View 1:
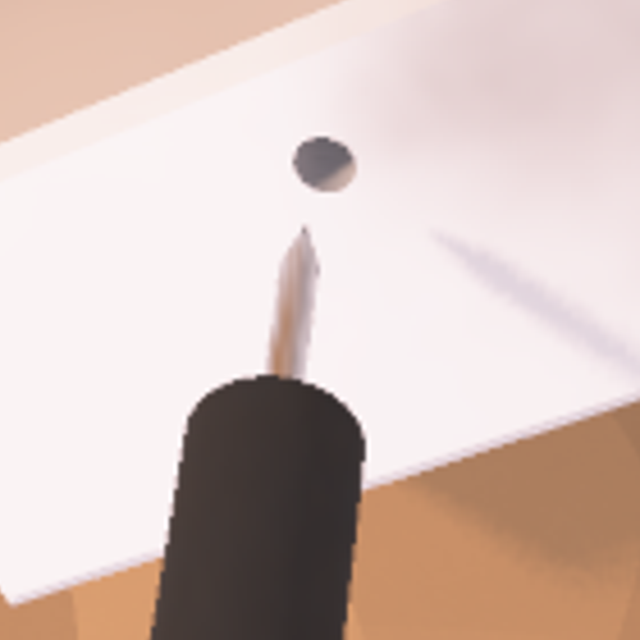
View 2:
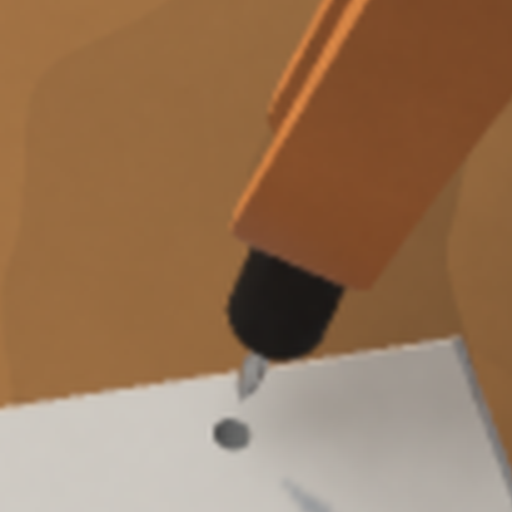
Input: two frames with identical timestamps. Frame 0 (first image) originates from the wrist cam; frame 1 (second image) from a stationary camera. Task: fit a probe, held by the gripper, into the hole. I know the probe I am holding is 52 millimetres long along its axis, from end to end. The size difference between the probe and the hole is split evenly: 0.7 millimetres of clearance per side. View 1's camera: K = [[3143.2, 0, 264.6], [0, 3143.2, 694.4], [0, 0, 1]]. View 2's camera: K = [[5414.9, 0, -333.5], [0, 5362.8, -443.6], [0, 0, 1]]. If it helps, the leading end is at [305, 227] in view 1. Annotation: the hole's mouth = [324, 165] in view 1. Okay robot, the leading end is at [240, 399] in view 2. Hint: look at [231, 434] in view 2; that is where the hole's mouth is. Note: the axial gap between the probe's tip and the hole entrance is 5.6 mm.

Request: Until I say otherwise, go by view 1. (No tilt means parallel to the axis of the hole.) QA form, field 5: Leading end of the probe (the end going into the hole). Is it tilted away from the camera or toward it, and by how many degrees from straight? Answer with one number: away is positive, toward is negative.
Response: -4°
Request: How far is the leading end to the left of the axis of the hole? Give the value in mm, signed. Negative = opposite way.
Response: -0.2
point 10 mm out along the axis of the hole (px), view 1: [282, 275]
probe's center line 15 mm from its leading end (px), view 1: [276, 436]
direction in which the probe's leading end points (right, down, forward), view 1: [0.10, -0.74, 0.66]
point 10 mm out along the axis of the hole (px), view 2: [244, 367]
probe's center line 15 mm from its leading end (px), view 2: [276, 318]
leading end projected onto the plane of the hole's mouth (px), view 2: [233, 436]
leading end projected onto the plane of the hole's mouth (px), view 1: [328, 167]
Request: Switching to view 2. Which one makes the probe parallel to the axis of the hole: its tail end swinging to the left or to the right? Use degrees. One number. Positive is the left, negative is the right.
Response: +6
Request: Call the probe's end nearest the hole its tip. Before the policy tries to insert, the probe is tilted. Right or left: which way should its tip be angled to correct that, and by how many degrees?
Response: Right, 6 degrees
